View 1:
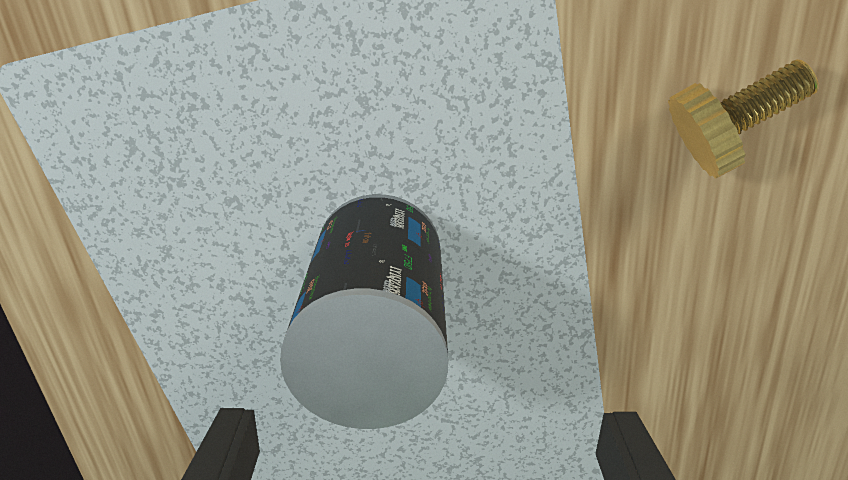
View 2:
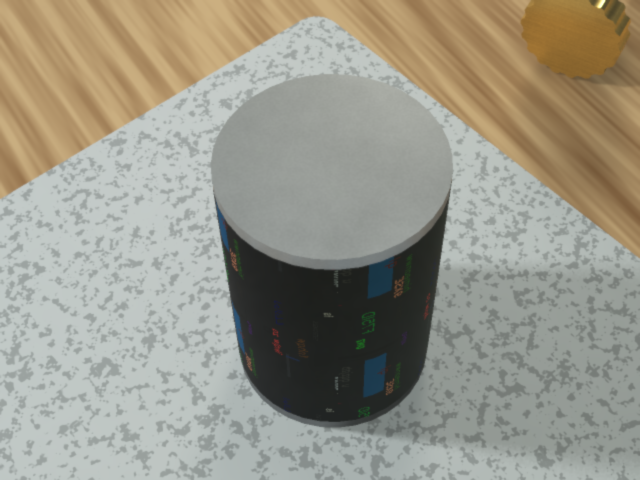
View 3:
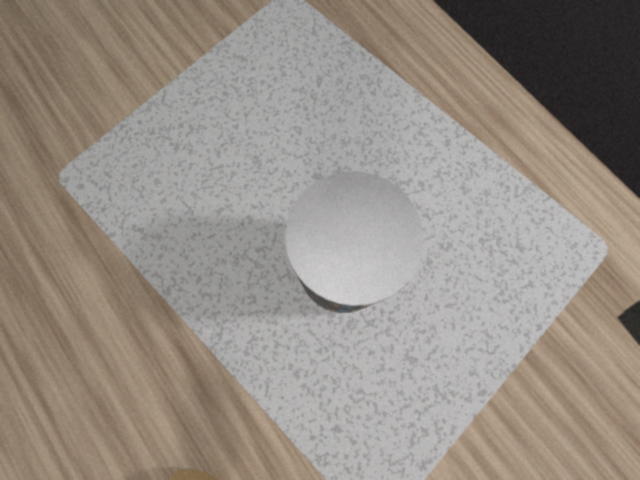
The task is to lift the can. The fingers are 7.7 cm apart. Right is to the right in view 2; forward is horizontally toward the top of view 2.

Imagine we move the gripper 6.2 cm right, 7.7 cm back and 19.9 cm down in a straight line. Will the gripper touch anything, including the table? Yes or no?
Yes
